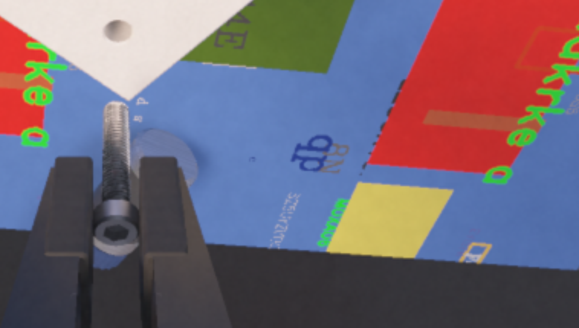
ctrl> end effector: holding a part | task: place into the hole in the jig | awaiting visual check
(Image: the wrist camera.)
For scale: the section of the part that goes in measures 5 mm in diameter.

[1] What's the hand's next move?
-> Shift the part 6.9 mm toward the viewer. Then slide it straight in.
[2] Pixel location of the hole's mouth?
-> (118, 32)
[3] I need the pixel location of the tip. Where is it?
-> (116, 110)
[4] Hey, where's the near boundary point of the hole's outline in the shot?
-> (118, 21)
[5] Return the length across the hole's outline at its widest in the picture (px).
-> 28
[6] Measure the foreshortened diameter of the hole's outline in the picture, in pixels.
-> 22
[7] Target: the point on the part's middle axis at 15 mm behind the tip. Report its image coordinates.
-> (116, 169)
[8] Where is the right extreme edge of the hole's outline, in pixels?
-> (132, 32)
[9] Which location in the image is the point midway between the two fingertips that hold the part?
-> (116, 202)
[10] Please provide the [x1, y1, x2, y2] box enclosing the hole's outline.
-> [104, 21, 132, 43]
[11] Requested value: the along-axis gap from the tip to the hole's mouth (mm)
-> 15.4
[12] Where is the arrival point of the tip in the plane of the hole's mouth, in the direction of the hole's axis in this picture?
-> (116, 59)
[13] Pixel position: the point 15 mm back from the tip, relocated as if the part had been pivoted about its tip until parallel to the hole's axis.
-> (116, 169)
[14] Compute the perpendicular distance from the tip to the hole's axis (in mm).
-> 6.9
